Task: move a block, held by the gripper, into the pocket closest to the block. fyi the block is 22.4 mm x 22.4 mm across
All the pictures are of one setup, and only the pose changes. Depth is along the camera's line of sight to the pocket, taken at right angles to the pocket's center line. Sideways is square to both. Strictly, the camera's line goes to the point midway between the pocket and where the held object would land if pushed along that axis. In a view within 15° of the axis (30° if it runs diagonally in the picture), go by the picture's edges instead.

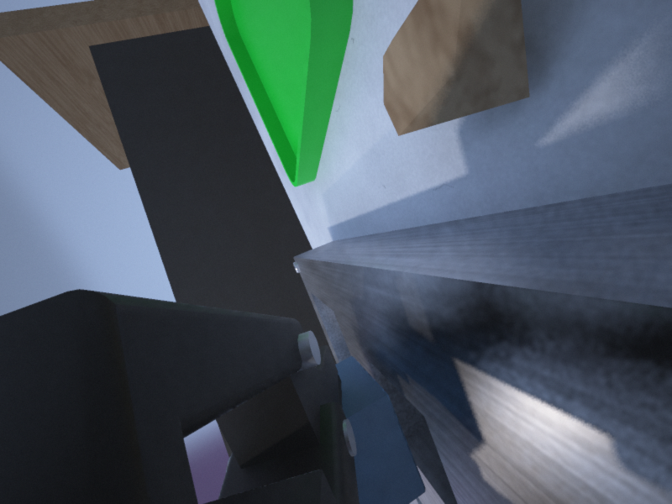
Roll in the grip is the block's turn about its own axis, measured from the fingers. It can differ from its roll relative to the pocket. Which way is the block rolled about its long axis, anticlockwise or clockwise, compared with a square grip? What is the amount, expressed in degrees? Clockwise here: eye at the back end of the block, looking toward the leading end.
6.6° anticlockwise
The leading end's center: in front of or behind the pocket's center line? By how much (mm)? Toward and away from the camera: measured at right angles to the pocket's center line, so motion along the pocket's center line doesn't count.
2.1 mm behind
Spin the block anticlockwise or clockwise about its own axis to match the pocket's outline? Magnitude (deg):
1.4° clockwise
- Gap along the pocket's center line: 2.6 mm

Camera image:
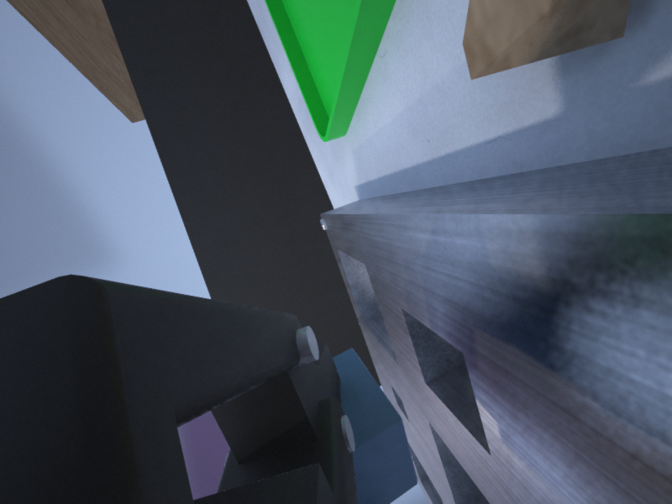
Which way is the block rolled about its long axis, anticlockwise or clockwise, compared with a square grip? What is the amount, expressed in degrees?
13.4° clockwise
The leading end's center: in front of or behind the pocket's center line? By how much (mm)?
1.2 mm behind
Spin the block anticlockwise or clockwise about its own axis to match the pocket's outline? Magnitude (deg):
12.2° anticlockwise
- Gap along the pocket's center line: 16.8 mm

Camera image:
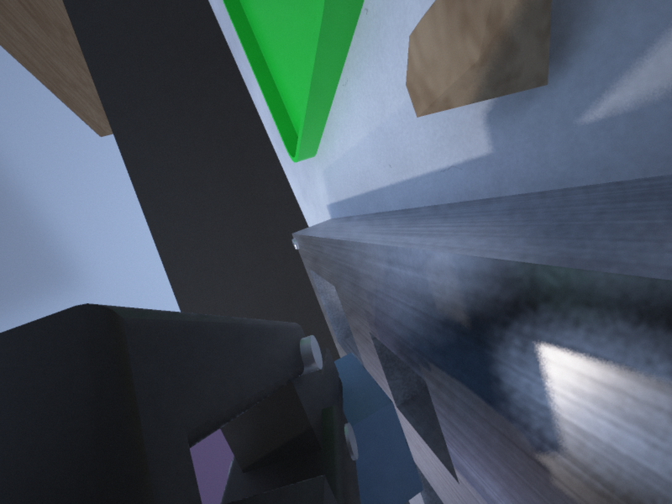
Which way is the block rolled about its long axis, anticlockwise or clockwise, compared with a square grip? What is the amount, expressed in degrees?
0.0°
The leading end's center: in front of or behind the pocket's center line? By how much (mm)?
0.0 mm
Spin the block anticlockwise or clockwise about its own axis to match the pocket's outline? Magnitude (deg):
0.0°
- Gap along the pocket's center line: 6.9 mm

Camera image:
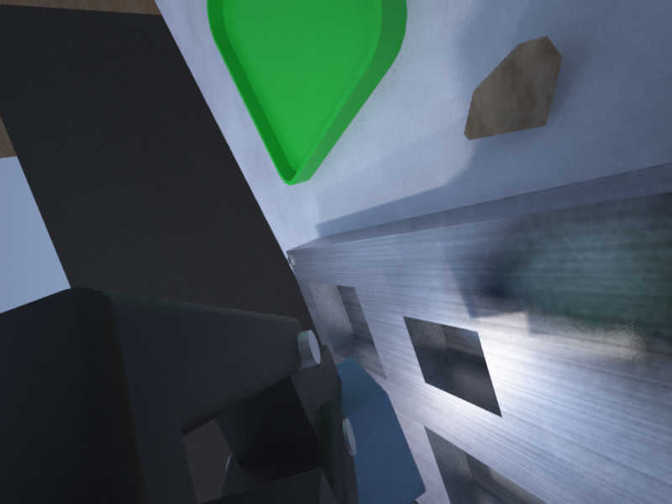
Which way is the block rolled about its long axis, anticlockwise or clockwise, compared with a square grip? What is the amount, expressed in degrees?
7.7° anticlockwise
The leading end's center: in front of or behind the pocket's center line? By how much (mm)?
5.0 mm in front
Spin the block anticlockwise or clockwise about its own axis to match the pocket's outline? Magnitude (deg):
5.7° clockwise
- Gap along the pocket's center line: 27.8 mm

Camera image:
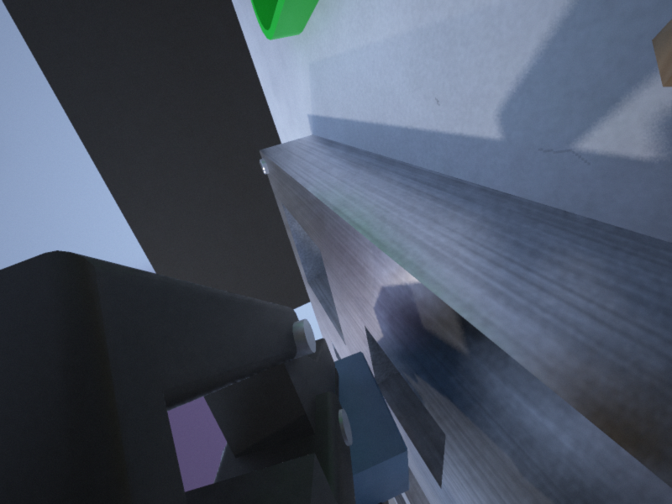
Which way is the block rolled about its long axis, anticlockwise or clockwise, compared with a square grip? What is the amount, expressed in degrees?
24.5° clockwise
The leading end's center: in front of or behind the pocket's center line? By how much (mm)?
6.0 mm behind
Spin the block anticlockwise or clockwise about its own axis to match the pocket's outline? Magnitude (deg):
0.8° anticlockwise
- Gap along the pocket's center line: 3.6 mm

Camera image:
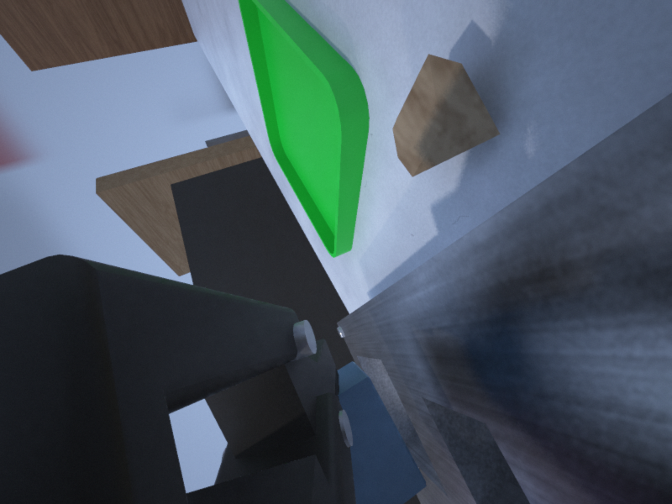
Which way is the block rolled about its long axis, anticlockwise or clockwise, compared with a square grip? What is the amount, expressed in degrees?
22.3° anticlockwise
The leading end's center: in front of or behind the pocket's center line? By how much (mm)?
1.1 mm behind
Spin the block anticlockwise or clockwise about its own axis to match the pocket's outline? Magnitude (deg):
3.5° anticlockwise
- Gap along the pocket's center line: 11.5 mm

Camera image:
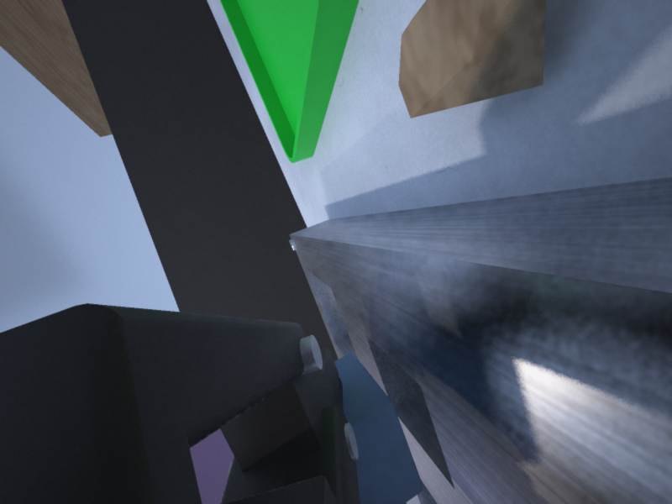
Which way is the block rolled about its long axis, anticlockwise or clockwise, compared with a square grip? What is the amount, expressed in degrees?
0.0°
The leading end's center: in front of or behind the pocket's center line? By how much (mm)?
0.3 mm behind
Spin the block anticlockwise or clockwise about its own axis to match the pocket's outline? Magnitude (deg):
0.0°
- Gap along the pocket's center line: 5.5 mm

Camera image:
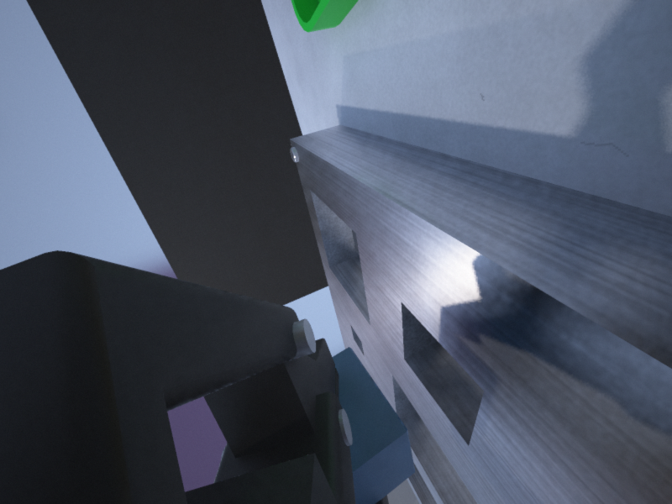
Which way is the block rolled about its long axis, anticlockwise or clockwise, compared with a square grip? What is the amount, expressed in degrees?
23.5° clockwise
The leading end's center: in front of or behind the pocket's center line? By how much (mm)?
2.4 mm behind
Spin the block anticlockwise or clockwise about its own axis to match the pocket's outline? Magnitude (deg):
2.0° clockwise
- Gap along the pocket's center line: 15.2 mm
